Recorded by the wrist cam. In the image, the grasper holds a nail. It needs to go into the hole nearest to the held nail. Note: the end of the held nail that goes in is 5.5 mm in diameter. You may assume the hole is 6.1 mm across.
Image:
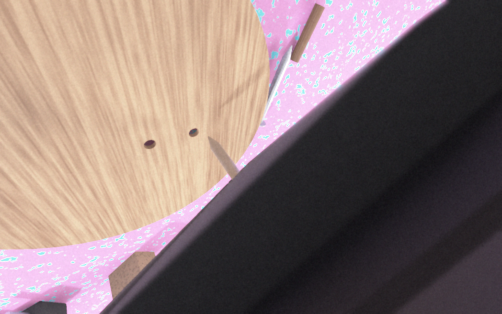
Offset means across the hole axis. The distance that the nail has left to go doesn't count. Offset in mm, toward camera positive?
1.8 mm
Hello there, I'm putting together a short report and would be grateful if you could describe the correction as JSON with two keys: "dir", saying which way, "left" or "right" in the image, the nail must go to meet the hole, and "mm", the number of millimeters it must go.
{"dir": "left", "mm": 5.2}
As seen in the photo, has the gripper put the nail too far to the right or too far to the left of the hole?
It has put it too far to the right.
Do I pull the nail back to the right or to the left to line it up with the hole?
left
